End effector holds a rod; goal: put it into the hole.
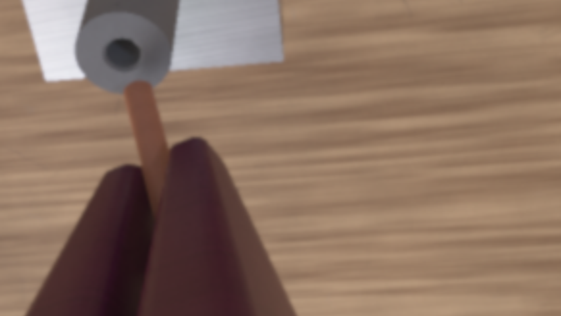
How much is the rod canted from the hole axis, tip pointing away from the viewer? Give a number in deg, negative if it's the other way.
-14
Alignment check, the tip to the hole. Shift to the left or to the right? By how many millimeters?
Left, 2.8 mm
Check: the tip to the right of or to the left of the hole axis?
Right
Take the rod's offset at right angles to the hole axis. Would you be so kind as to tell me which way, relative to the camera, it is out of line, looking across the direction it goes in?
Away from the camera
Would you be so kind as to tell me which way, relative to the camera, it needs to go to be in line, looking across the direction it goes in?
Toward the camera
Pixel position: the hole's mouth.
[122, 54]
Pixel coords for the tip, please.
[136, 86]
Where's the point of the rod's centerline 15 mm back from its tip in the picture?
[159, 175]
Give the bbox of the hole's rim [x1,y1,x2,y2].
[105, 39, 140, 69]
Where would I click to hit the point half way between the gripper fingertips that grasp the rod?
[163, 166]
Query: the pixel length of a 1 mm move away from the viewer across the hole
5.9
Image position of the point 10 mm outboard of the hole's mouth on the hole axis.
[114, 97]
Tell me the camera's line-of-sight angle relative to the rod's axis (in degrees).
53°
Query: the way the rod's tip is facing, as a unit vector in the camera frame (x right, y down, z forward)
[-0.22, -0.82, 0.53]
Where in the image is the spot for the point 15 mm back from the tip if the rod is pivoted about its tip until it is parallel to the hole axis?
[124, 155]
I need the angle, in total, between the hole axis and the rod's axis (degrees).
24°
